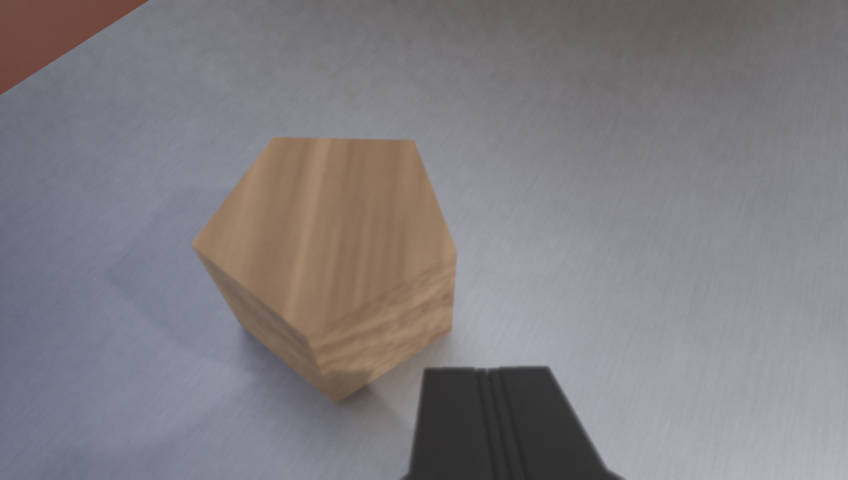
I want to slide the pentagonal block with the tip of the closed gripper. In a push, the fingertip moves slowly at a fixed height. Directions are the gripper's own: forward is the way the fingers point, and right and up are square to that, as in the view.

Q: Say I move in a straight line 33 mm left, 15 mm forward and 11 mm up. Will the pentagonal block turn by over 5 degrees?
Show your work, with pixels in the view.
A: The push goes from [485, 416] to [306, 320].
In the view, it goes mostly left.
The center of mass is at [340, 260]. Projected to the push's height, it's at [334, 235].
The push's line passes below the center of mass.
Pushing left, below the center of mass, turns it clockwise.
Answer: Yes.

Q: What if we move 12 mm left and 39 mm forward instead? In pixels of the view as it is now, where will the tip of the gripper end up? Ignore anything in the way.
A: [419, 314]

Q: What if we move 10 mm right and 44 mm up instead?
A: [561, 157]

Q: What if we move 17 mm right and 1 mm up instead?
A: [583, 411]

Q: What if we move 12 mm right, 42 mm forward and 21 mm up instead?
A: [518, 226]

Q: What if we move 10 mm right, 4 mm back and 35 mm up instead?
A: [562, 227]

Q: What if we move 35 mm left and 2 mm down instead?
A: [281, 426]
